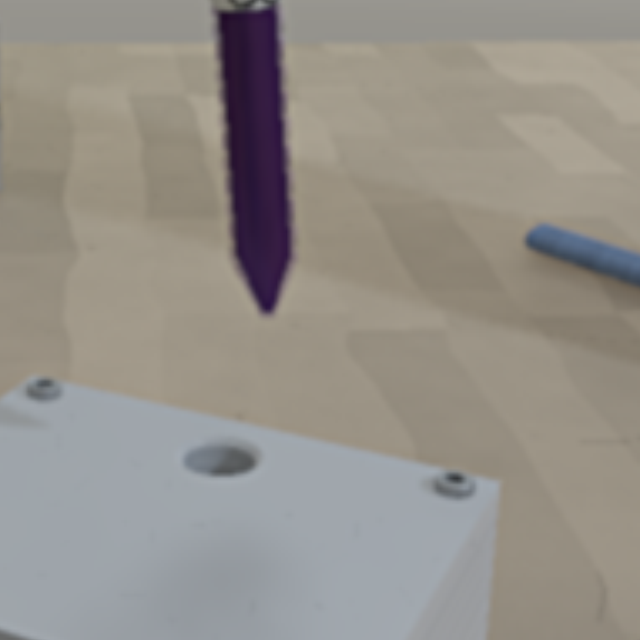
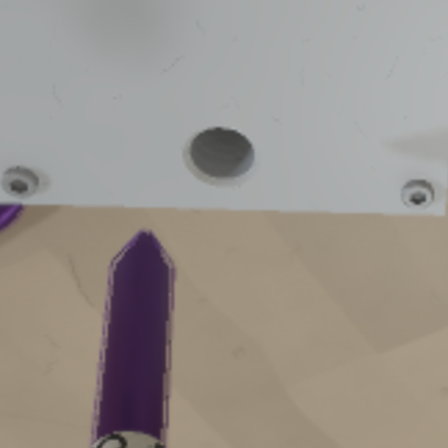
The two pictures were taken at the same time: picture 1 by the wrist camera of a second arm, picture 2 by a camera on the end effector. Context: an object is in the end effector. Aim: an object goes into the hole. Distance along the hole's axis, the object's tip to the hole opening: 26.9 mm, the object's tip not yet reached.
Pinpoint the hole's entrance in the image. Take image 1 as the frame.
(219, 455)
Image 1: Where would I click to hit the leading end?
(267, 315)
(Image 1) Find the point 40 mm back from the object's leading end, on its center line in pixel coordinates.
(249, 44)
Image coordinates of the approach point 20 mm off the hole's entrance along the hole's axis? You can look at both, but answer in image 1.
(222, 337)
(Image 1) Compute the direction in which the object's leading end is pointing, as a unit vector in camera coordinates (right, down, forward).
[0.09, 0.96, 0.28]
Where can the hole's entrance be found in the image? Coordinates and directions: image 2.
(221, 157)
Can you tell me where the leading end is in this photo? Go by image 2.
(145, 234)
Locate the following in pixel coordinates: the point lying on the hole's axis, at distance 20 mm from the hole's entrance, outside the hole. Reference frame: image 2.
(209, 228)
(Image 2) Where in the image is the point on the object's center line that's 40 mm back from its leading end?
(130, 423)
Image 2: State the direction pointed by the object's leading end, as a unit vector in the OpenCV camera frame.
[-0.20, -0.64, 0.74]
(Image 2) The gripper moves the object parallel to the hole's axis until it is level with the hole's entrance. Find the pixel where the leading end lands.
(168, 136)
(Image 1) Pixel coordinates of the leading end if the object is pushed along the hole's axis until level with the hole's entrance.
(262, 480)
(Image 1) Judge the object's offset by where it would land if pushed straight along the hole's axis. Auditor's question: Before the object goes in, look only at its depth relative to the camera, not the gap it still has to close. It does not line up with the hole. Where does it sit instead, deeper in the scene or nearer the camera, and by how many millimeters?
Nearer the camera, 7 mm
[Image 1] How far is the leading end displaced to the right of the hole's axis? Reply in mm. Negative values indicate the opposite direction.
+7
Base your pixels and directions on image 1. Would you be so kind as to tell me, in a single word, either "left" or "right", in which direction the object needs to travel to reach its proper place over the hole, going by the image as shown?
left
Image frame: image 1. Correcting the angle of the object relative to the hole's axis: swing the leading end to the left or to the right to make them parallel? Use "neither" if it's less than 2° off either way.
Left
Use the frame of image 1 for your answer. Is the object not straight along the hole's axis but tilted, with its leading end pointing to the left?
No
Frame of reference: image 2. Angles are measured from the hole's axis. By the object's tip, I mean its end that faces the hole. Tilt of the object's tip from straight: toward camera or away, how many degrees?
Away, 2.0°
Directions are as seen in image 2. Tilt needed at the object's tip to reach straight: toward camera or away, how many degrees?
Toward, 2.0°
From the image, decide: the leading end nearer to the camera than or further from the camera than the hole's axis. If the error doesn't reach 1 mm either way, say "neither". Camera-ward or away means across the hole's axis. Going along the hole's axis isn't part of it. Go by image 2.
Nearer
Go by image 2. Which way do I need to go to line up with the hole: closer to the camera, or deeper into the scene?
Deeper into the scene.
